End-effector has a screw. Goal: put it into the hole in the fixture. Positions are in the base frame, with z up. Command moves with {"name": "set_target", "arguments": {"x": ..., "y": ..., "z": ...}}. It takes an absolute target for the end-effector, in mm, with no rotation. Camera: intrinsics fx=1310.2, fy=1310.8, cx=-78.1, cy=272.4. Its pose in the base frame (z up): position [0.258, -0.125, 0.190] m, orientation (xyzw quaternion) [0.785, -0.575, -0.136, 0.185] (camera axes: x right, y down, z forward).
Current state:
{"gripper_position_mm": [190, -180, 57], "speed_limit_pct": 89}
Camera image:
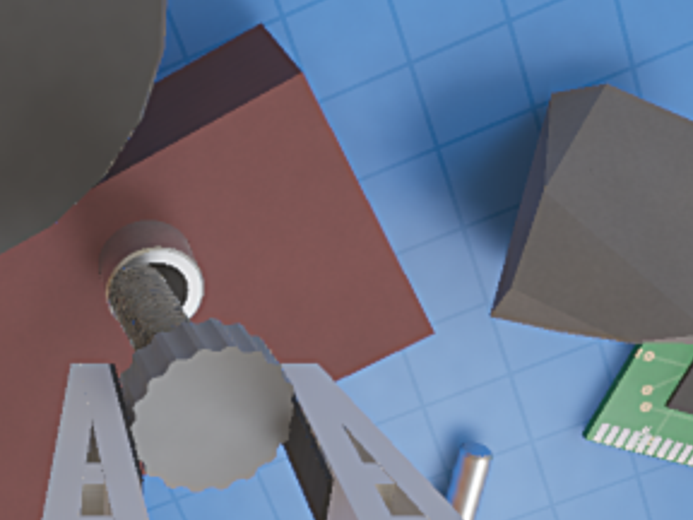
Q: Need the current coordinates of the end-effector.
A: [190, -180, 57]
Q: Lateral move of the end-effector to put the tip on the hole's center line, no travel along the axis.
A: {"name": "set_target", "arguments": {"x": 190, "y": -183, "z": 57}}
